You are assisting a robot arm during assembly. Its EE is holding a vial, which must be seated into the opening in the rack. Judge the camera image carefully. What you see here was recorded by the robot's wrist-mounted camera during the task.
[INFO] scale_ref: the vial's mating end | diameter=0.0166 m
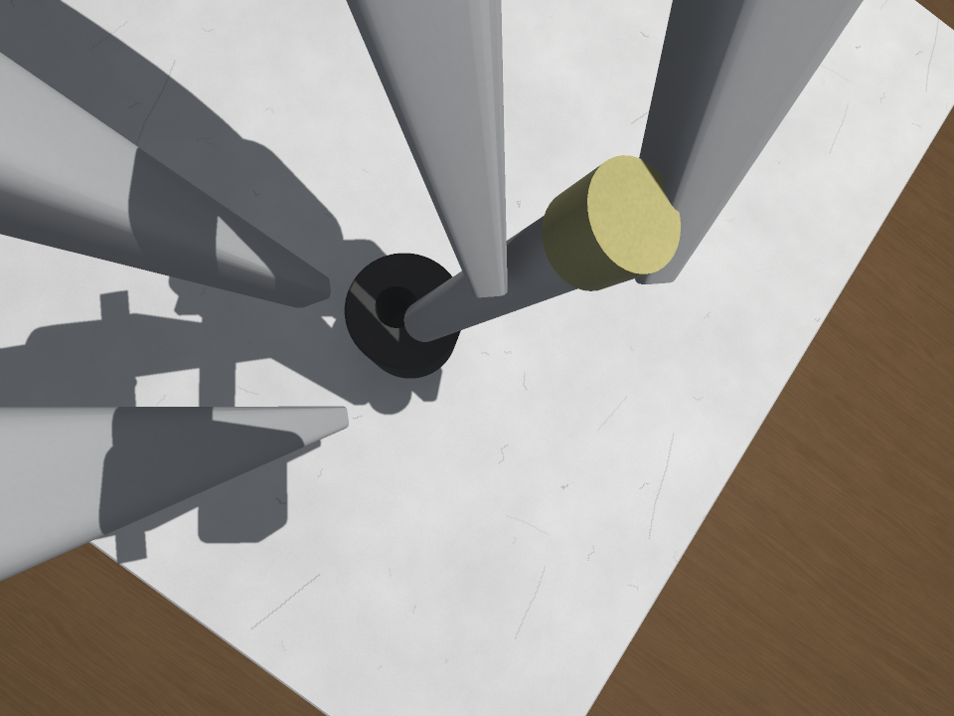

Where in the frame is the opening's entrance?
(396, 307)
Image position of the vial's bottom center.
(423, 321)
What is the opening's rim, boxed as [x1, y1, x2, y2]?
[375, 286, 418, 328]
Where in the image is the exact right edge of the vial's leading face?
(440, 323)
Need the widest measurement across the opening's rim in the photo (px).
43
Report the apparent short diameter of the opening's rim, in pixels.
42
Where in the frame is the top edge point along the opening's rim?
(397, 286)
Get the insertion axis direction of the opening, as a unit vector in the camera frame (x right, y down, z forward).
[-0.10, 0.12, 0.99]
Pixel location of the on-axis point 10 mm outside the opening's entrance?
(394, 301)
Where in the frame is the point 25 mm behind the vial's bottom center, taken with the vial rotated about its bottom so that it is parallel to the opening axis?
(422, 307)
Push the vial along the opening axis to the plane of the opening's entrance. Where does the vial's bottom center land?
(423, 324)
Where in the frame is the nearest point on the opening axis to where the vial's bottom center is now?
(395, 304)
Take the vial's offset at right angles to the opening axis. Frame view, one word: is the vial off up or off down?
down
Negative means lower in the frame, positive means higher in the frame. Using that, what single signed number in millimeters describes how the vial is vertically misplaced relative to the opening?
-7 mm
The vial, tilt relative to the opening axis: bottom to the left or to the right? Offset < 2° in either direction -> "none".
left
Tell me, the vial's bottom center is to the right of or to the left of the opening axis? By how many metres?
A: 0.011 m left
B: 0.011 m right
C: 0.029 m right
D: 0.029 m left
B
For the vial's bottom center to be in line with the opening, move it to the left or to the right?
left
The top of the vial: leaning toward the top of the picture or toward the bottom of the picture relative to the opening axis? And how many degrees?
1.7° down
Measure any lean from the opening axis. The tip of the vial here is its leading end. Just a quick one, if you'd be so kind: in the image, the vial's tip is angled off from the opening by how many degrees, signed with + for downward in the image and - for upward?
-1.7°
